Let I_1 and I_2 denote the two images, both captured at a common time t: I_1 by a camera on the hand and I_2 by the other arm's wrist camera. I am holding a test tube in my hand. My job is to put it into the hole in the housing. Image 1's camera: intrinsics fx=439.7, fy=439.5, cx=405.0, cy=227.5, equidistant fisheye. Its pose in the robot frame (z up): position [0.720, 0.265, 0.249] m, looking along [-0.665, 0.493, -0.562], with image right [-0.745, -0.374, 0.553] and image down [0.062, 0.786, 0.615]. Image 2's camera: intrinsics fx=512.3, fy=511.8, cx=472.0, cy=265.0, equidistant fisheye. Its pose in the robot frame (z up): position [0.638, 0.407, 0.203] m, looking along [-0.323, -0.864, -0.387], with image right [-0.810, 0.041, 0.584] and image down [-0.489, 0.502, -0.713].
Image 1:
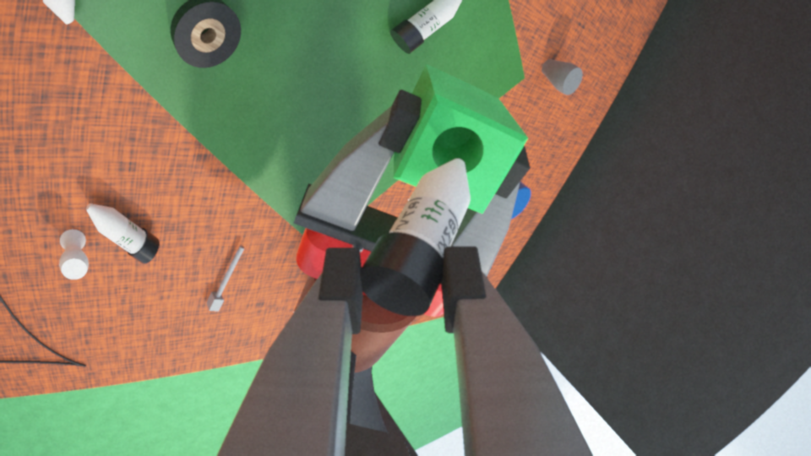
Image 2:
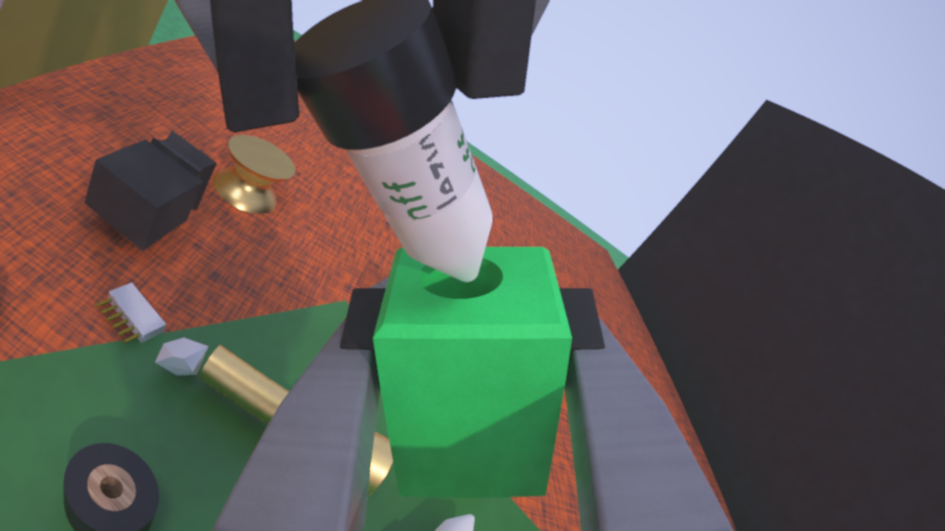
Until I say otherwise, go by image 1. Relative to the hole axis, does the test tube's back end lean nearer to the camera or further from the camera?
Further
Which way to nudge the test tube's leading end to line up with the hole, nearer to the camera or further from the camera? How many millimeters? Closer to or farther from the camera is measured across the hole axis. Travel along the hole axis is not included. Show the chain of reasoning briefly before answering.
Image 1: tip at (458, 163), hole at (458, 151)
Image 2: tip at (468, 273), hole at (460, 275)
Let g be the gap along the axis, d the offset away from image 1's camera, and s the offset to the right in image 1
s ≈ -1.1 mm
In image 1 it looks 4.3 mm out along the axis: 0.4 g + 0.92 d + 0.01 s = 4.3
In image 2 it looks 0.5 mm out along the axis: 0.85 g - 0.39 d + 0.34 s = 0.5
Solving: g = 2.6 mm, d = 3.5 mm
=> Nearer, 3.5 mm
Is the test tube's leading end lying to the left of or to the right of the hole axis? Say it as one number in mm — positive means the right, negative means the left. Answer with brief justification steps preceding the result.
Tip at (458, 163), hole at (458, 151)
Gap along the axis ≈ 2.6 mm
Pushed straight in, it lands at (457, 160)
Its miss has a component of 3.0 px to the left
Scale that way ≈ 2.81 px/mm
Offset = 3.0 / 2.81 = 1.1 mm
=> -1.1
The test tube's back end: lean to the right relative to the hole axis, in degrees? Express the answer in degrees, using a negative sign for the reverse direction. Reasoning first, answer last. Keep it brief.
Tip at (458, 163)
50 mm back along its center line: (404, 270)
If it were straight, that would be at (481, 244)
The difference has a component of 85.1 px to the left
At about 3.76 px/mm, that's 85.1 / 3.76 = 22.6 mm
Its back end leans asin(22.6 / 50) = 27° that way, so its tip points to the right
=> -27
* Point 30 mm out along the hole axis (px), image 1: (470, 190)
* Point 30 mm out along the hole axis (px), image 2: (459, 141)
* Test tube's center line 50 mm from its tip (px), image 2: (375, 75)
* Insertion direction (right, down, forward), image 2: [0.00, 0.86, 0.50]
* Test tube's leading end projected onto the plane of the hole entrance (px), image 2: (468, 283)
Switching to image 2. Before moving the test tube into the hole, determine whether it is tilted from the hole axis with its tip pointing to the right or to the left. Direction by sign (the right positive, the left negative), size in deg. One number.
15
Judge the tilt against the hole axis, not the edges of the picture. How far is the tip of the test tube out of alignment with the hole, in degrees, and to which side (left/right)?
15 degrees, right
